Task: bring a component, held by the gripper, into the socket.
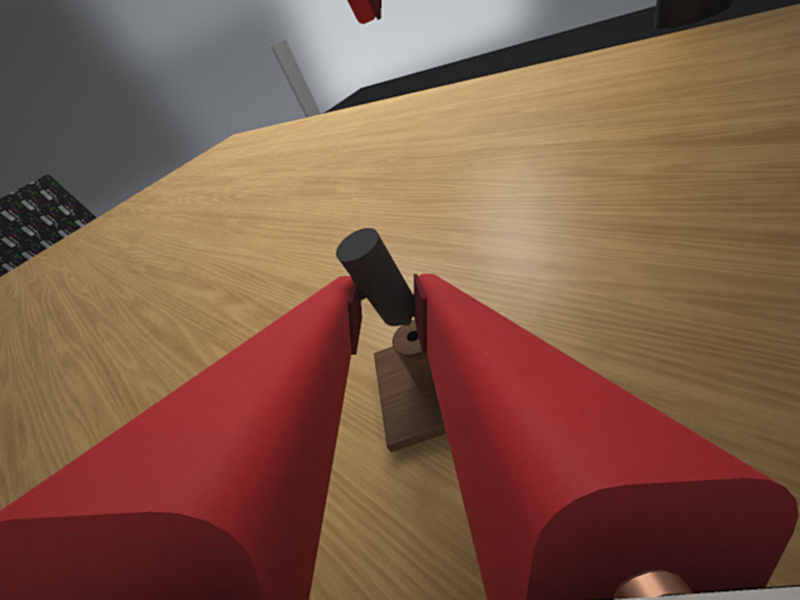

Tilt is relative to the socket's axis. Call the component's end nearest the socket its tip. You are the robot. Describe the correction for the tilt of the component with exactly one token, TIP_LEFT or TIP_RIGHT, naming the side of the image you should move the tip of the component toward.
TIP_LEFT

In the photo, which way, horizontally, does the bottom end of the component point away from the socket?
Right

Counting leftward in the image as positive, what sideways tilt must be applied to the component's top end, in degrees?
-4°

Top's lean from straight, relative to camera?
2° toward the camera.

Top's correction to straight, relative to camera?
2° away from the camera.

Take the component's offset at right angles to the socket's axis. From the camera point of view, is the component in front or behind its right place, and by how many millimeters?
In front, 4.0 mm
